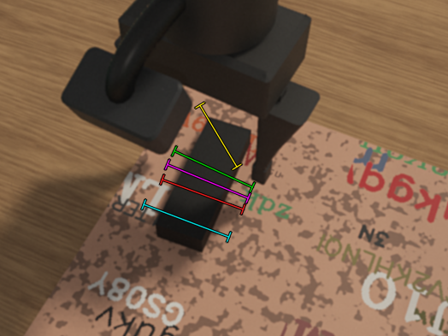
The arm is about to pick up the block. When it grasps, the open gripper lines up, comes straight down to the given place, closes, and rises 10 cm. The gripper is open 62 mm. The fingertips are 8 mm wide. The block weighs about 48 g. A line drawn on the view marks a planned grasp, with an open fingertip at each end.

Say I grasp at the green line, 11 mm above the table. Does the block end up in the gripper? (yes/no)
yes
